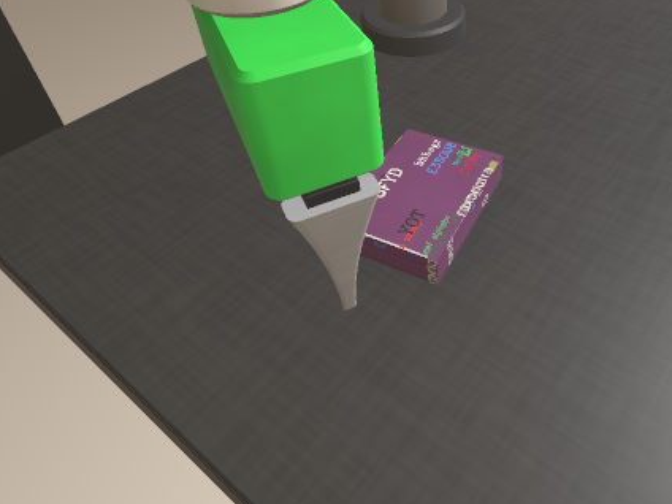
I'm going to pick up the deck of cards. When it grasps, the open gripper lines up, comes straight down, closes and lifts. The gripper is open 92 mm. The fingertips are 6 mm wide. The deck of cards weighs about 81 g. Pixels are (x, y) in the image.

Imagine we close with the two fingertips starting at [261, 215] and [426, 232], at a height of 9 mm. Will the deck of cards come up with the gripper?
No
